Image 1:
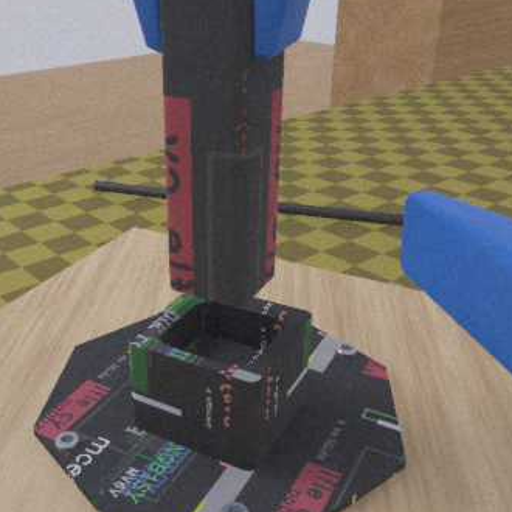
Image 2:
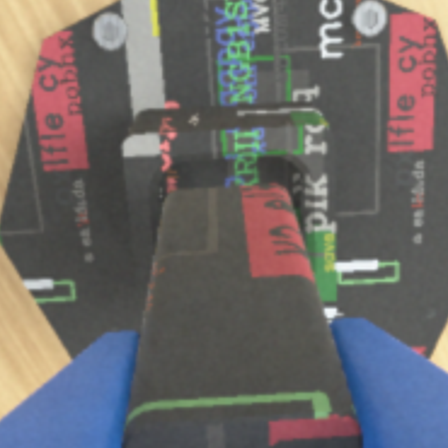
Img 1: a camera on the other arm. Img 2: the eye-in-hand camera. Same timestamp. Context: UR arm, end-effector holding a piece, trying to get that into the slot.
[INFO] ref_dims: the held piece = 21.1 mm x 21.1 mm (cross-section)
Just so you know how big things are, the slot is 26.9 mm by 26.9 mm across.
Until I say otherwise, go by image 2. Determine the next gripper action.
It's lined up and straight, so push it straight in.
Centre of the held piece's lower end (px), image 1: [222, 281]
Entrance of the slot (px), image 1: [222, 326]
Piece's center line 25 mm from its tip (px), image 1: [223, 187]
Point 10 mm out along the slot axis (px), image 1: [222, 293]
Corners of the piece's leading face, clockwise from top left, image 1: [167, 288], [207, 257], [276, 273], [240, 308]
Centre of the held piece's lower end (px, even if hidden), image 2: [229, 248]
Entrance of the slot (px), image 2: [234, 234]
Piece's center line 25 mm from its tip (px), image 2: [232, 298]
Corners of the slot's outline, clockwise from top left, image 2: [153, 164], [305, 156], [308, 298], [167, 306]
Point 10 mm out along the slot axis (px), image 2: [235, 250]
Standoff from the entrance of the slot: 15 mm
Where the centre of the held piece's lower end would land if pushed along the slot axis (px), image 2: [228, 224]
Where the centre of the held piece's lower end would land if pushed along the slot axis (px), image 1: [222, 330]
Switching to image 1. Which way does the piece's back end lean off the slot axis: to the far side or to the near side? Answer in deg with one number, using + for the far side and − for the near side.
0
